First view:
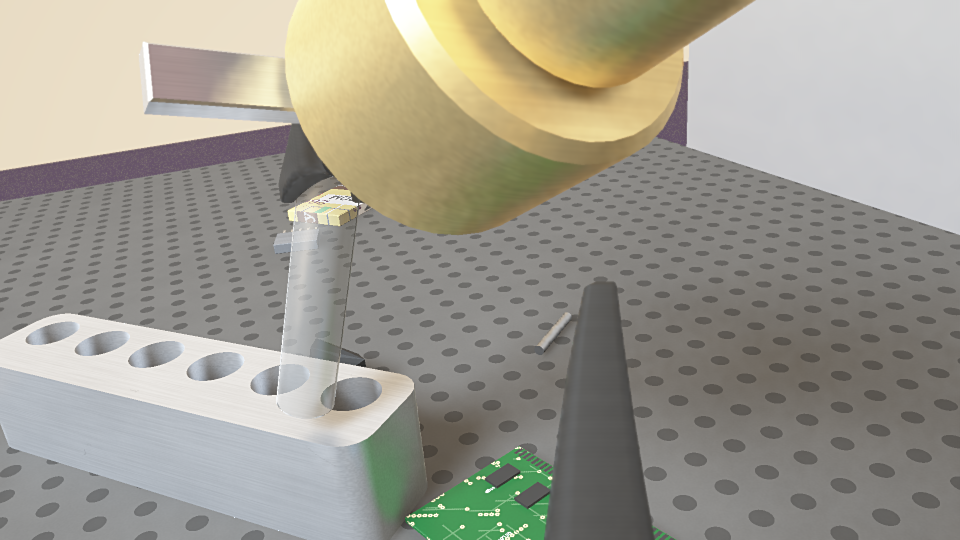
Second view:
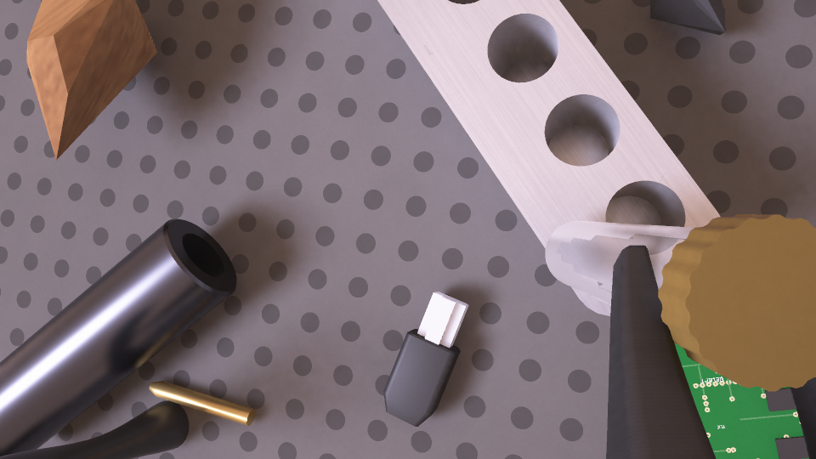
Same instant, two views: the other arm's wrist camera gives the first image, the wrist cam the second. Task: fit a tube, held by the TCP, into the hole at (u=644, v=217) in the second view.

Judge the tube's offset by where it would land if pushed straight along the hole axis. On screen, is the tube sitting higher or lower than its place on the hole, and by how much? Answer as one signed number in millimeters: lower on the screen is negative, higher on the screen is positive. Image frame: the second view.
-9.2 mm
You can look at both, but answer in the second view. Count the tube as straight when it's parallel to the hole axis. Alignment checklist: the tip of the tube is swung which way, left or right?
left
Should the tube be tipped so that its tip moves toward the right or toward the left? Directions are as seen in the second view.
Its tip should move toward the right.
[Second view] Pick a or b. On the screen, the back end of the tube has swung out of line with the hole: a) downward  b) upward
a
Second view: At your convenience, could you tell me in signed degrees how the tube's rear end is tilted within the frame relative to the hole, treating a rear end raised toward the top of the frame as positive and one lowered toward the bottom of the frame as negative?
-5°
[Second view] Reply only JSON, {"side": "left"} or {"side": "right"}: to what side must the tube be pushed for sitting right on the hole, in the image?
{"side": "right"}
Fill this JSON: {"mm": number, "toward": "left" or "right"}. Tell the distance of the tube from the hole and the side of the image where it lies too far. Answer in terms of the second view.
{"mm": 17.2, "toward": "left"}
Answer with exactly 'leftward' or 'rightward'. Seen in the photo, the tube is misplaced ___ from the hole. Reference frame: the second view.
leftward
